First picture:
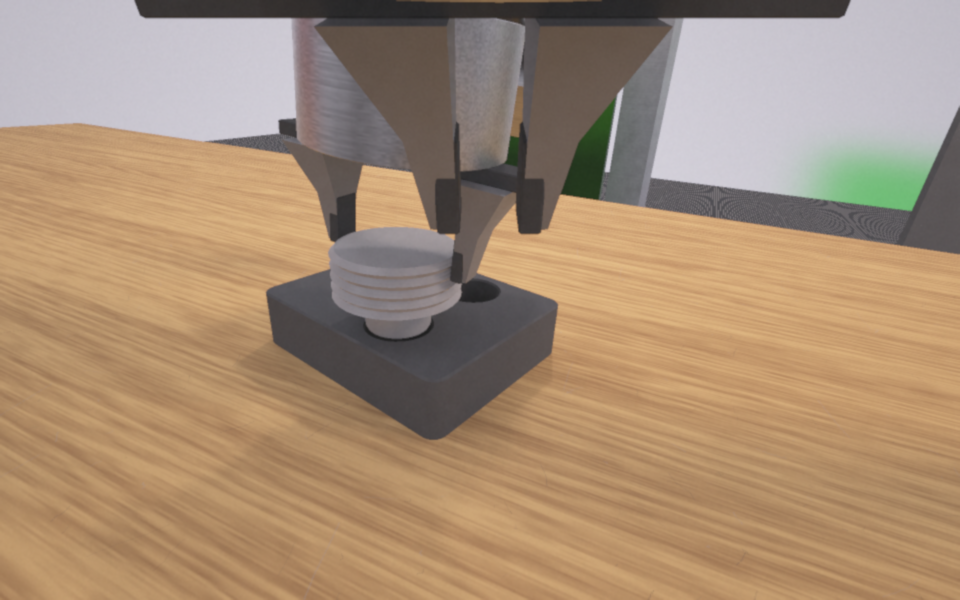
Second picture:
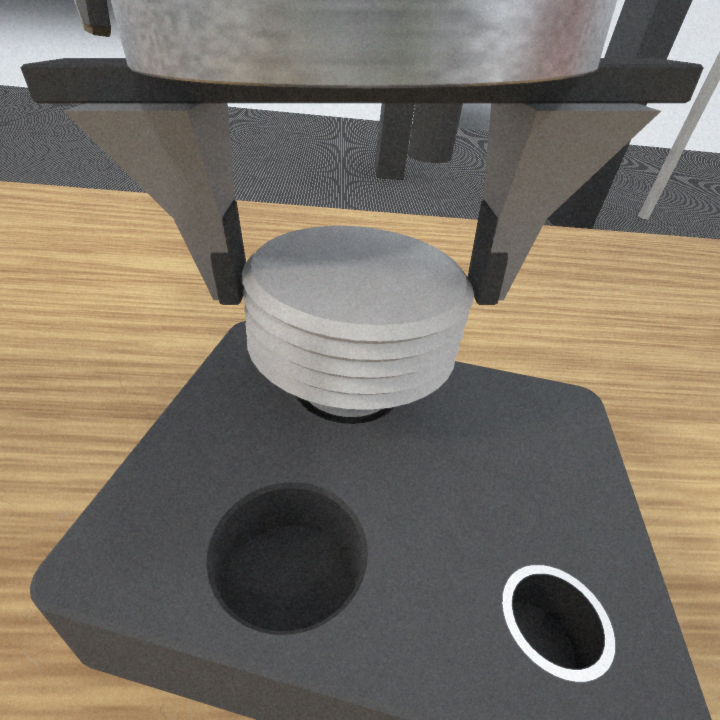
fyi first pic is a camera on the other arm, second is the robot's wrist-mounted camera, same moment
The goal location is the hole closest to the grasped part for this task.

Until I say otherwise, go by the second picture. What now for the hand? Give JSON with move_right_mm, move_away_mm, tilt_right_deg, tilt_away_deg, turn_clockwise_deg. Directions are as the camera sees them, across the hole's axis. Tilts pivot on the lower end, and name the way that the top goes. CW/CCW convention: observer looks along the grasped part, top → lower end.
{"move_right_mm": -0.1, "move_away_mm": 0.0, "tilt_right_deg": 0, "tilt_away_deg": 0, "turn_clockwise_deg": 0}
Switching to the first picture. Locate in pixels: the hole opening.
x=398, y=323
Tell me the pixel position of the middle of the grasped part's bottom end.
x=398, y=322
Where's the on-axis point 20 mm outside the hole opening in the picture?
x=398, y=285
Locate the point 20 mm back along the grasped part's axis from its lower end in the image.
x=397, y=284
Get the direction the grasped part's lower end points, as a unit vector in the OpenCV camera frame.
[-0.05, 0.90, 0.44]
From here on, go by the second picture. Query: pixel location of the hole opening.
x=347, y=384
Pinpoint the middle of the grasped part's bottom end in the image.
x=347, y=383
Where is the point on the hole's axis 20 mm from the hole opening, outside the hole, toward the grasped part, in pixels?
x=352, y=330
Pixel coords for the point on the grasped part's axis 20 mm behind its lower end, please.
x=353, y=328
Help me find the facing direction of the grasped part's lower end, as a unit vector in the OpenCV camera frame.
[-0.08, 0.78, 0.62]
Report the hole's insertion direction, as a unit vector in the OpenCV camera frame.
[-0.09, 0.78, 0.62]
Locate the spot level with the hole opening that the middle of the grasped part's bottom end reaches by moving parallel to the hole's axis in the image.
x=347, y=384
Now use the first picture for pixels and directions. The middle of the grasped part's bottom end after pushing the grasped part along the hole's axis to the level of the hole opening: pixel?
x=398, y=323
